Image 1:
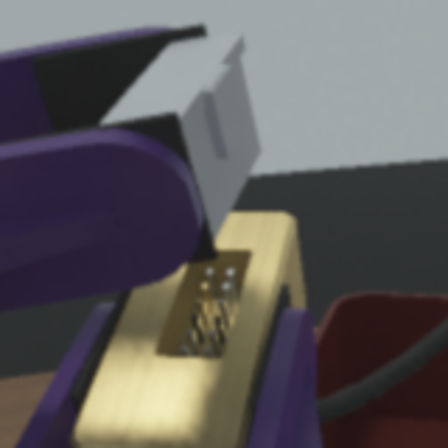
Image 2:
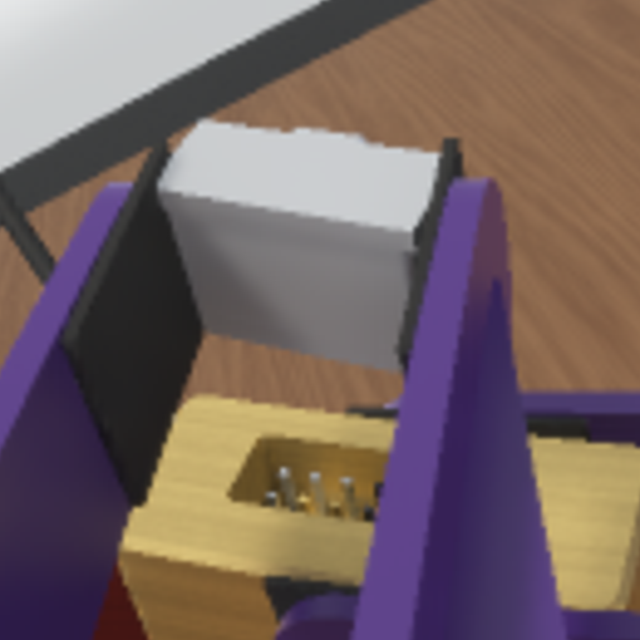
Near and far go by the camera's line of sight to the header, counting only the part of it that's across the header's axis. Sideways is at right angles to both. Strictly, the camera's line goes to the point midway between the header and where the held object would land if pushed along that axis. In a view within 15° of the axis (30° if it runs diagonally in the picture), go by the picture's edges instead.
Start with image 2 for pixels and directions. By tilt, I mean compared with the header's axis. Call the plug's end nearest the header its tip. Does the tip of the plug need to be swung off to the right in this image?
No.
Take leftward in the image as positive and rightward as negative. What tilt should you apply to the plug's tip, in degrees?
2°
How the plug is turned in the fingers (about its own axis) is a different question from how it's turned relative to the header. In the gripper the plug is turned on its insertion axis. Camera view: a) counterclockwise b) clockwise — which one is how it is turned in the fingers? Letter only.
b
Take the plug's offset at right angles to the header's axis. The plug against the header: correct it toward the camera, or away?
toward the camera
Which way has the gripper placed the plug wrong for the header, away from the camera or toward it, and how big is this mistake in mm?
Away from the camera, 2.3 mm.
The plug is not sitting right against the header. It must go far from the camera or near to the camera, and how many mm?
Near to the camera, by 2.3 mm.
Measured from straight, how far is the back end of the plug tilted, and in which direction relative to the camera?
5°, toward the camera
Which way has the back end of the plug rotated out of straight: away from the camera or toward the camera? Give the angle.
Toward the camera, 5°
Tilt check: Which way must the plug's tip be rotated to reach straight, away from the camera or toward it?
The tip must be rotated 5° toward the camera.
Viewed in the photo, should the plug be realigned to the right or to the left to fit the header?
Left
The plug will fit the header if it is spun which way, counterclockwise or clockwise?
counterclockwise
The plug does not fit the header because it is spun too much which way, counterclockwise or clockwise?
clockwise
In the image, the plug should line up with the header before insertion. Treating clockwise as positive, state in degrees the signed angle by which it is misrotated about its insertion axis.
+6°
